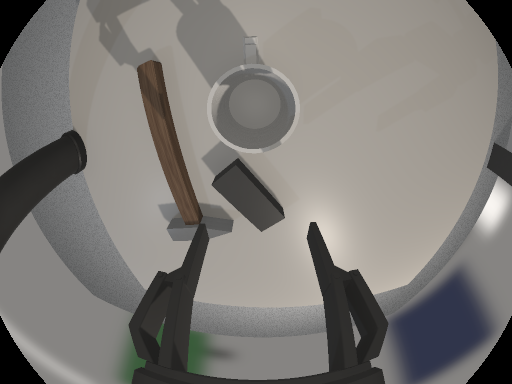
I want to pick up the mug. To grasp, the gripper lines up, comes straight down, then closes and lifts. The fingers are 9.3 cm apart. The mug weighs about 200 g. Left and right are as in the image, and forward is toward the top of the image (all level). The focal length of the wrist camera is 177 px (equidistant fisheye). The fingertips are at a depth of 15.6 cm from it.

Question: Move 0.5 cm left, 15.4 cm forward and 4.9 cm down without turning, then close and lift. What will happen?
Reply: It's held firmly, and lifts cleanly.
